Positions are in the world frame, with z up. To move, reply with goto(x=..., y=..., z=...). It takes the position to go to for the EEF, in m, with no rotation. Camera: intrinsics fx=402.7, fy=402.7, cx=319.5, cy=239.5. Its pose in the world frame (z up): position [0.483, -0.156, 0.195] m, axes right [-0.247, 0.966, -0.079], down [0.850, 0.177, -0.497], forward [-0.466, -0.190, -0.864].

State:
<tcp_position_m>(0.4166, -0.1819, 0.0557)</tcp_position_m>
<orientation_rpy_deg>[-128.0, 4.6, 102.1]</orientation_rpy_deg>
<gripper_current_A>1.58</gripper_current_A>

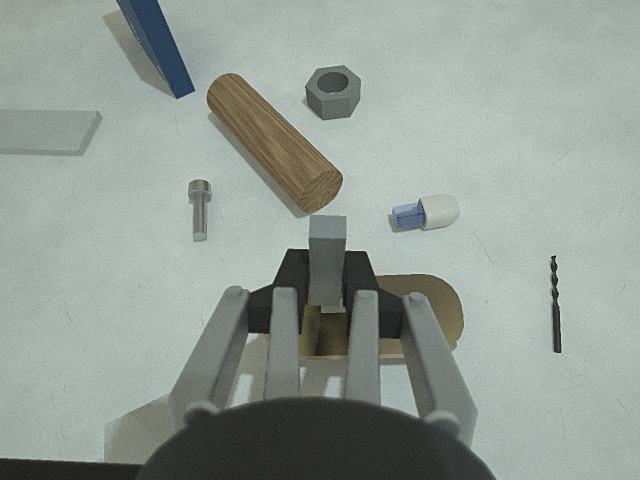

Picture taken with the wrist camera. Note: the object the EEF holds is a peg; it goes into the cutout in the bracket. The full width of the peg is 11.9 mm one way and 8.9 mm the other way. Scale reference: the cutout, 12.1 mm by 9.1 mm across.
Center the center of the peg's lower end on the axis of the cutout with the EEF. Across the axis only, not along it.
goto(x=0.4156, y=-0.1786, z=0.0557)
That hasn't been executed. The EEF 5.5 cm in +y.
goto(x=0.4166, y=-0.1269, z=0.0557)
